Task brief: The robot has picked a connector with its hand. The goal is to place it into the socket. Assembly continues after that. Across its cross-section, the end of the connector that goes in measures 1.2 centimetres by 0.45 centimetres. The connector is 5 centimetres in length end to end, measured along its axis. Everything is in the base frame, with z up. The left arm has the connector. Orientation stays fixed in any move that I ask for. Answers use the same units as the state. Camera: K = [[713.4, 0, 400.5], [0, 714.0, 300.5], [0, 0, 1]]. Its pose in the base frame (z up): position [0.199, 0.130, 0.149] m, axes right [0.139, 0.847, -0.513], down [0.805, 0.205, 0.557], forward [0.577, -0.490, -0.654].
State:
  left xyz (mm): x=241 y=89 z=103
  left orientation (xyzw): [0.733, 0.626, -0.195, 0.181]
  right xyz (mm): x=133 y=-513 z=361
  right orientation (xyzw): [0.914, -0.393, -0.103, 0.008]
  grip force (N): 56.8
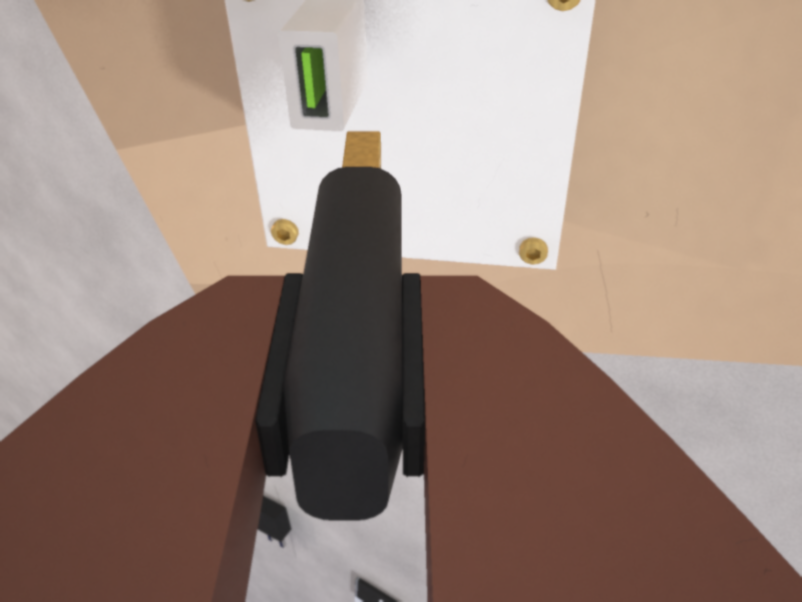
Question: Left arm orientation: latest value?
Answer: [0.733, 0.626, -0.195, 0.181]
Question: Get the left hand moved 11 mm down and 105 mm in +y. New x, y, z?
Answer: x=241 y=194 z=92
